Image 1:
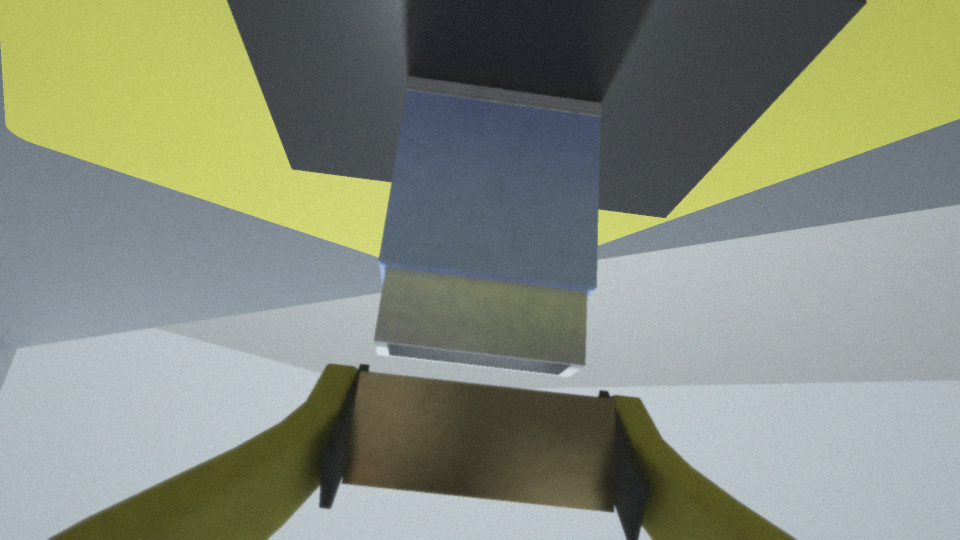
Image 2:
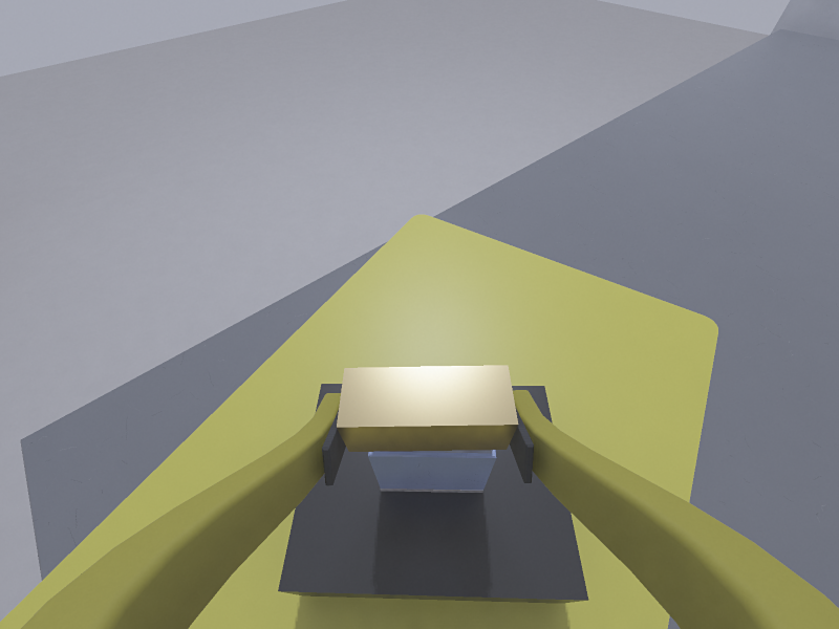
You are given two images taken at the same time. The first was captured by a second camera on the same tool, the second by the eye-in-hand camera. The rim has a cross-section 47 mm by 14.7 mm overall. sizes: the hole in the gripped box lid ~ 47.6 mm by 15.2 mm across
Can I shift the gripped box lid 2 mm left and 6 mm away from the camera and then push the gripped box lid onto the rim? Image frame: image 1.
Yes. It's already straight, so go ahead.
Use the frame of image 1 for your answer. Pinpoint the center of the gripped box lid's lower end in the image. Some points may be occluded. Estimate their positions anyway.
(484,392)
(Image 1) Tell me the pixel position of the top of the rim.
(477,360)
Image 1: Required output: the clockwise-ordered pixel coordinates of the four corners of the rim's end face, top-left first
(373,340), (585,365), (569,377), (377,354)
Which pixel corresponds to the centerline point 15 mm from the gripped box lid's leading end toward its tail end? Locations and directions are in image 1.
(477,465)
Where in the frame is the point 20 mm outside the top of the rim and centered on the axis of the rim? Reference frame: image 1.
(468,450)
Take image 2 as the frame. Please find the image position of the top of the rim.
(432,416)
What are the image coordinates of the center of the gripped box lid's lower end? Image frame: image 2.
(427,422)
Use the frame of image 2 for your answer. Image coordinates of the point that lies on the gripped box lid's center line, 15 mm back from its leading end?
(426,403)
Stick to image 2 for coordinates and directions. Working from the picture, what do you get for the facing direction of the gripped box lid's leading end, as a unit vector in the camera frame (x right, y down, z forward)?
[0.02, 0.62, 0.79]
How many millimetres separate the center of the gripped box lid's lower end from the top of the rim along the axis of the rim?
8 mm
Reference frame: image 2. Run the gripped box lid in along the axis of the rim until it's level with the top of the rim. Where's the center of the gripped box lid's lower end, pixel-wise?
(427,431)
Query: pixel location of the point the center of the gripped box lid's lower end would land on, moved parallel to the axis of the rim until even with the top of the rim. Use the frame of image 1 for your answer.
(487,355)
